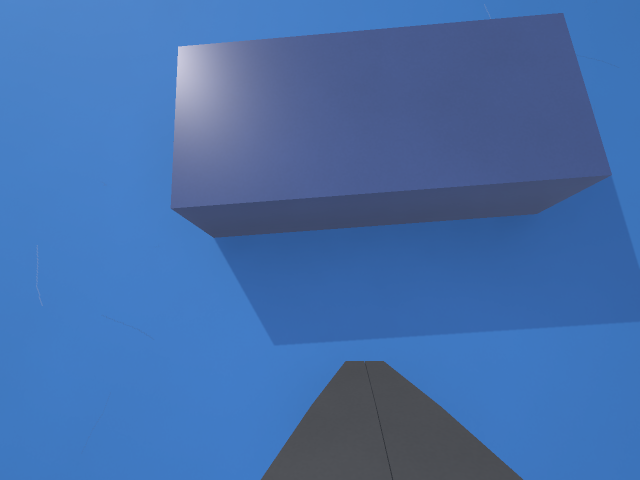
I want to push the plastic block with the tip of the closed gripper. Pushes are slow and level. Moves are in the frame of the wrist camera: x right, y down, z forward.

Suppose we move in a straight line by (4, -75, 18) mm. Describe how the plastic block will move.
It slides along with almost no turn.

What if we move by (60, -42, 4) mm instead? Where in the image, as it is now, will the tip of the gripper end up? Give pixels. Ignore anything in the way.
(540, 237)

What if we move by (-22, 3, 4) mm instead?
(297, 371)
